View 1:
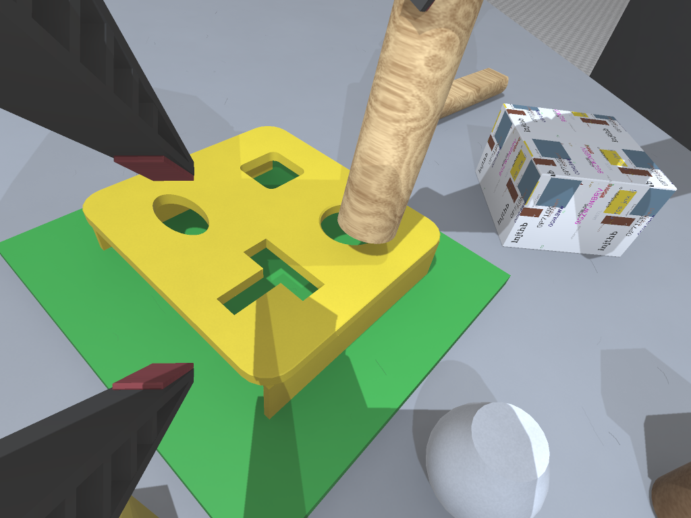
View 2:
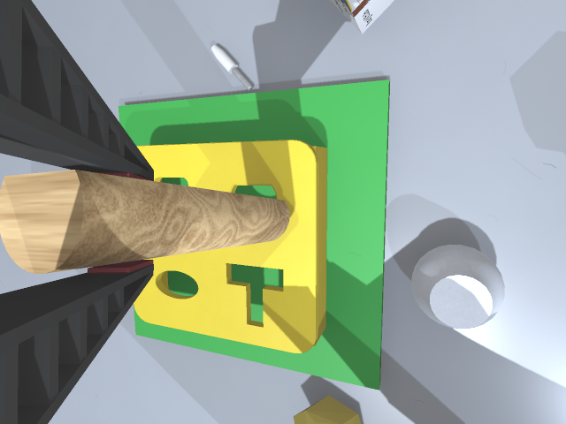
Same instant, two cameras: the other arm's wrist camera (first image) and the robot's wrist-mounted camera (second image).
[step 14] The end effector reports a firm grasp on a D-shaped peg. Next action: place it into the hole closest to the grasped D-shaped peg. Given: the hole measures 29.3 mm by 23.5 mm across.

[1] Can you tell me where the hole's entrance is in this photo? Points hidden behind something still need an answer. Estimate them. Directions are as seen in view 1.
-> [350, 222]
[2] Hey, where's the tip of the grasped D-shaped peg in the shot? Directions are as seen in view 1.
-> [367, 224]
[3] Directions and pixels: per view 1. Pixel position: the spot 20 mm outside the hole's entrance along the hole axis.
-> [356, 189]
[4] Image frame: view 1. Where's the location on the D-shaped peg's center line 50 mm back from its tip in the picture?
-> [401, 116]
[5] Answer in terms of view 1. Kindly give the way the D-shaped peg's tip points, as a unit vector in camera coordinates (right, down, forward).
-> [-0.22, 0.76, 0.61]
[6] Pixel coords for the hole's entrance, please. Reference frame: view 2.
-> [252, 201]
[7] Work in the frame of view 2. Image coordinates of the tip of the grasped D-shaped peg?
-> [265, 215]
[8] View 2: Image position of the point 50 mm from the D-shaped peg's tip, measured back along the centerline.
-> [212, 214]
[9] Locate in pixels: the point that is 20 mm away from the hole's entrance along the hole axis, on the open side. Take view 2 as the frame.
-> [234, 205]
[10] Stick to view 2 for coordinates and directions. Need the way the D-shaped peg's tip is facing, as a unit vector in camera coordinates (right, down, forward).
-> [0.38, 0.02, 0.92]
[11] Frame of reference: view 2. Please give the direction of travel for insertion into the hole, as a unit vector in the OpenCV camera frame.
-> [0.38, -0.14, 0.91]
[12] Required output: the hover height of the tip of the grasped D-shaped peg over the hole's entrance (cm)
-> 1.10 cm
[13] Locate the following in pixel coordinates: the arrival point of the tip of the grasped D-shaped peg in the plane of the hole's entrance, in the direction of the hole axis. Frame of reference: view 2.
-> [273, 212]
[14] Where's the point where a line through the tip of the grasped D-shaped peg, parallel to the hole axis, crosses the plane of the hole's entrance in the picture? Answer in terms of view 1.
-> [363, 242]
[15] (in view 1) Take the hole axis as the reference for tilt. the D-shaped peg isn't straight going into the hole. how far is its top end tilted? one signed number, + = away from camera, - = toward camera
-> +8°
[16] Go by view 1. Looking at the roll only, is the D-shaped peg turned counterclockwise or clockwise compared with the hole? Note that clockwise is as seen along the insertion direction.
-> Counterclockwise
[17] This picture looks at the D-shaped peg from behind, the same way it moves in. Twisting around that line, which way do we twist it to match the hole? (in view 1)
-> Clockwise.
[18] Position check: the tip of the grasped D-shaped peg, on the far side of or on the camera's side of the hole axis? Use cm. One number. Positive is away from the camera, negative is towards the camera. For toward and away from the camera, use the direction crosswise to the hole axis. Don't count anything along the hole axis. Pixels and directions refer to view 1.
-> -1.20
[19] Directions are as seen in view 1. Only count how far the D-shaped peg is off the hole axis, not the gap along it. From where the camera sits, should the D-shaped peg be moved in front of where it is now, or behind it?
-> behind
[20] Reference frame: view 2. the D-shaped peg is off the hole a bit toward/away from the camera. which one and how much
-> toward, 10.6 mm
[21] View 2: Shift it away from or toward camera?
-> Away
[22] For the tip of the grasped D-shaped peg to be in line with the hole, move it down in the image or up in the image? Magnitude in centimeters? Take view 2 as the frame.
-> Up, 0.95 cm
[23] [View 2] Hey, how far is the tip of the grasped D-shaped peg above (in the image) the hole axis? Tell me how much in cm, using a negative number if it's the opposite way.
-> -0.95
